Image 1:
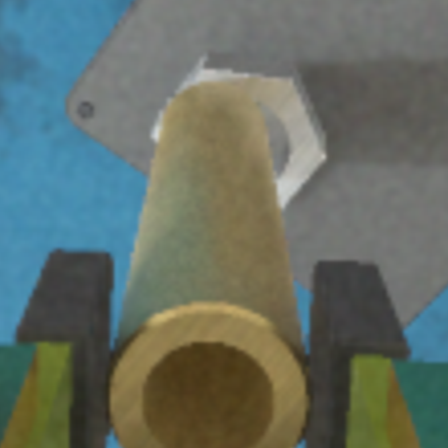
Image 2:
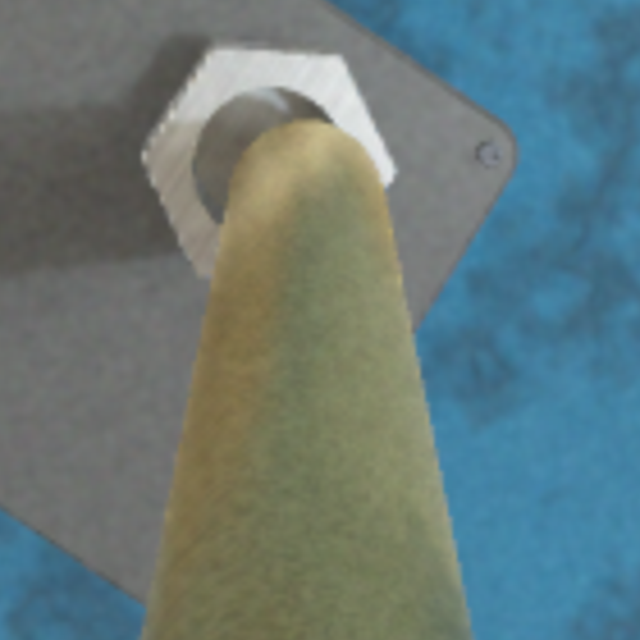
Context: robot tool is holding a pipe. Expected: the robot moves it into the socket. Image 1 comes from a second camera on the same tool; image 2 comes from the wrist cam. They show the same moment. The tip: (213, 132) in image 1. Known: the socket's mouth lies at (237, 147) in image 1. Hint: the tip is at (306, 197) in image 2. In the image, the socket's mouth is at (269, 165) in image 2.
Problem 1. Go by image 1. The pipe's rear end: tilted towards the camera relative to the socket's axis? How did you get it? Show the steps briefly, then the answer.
If it were straight, the pipe would be seen about 22° from end-on
It's seen about 15° from end-on
Its rear end leans 22 - 15 = 7° towards the camera, so its tip points away from the camera
=> Yes
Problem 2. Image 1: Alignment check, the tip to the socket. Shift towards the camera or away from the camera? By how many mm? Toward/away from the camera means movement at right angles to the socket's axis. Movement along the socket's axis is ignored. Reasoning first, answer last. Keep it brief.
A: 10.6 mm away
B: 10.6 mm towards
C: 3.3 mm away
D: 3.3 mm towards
Tip at (213, 132), socket at (237, 147)
Gap along the axis ≈ 3.0 mm
Pushed straight in, it lands at (214, 127)
Its miss has a component of 14.2 px towards the camera
Scale that way ≈ 4.34 px/mm
Offset = 14.2 / 4.34 = 3.3 mm
=> C
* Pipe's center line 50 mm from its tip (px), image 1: (211, 211)
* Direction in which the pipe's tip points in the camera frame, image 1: [0.02, -0.24, 0.97]
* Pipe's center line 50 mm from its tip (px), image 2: (306, 366)
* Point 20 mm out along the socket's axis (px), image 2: (277, 196)
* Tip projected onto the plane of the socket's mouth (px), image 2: (305, 193)
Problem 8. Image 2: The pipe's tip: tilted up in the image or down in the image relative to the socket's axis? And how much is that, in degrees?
Up, 6°
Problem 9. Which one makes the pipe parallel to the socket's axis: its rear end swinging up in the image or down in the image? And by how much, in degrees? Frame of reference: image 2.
Up, 6°
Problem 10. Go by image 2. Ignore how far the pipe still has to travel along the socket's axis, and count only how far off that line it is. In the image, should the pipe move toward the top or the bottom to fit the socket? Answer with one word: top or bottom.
top
